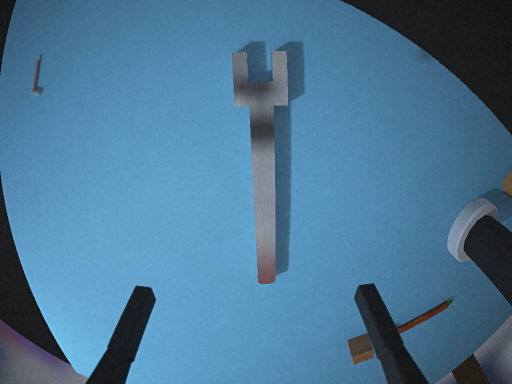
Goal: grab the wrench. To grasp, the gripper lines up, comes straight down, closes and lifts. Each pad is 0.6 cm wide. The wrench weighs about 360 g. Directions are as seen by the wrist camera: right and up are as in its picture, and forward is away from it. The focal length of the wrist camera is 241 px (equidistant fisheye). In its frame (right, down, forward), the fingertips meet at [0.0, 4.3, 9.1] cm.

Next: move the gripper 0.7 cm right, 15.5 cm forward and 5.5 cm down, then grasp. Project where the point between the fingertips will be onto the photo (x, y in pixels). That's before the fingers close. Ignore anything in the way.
[262, 283]

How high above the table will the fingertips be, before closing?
0.6 cm

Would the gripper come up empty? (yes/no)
yes
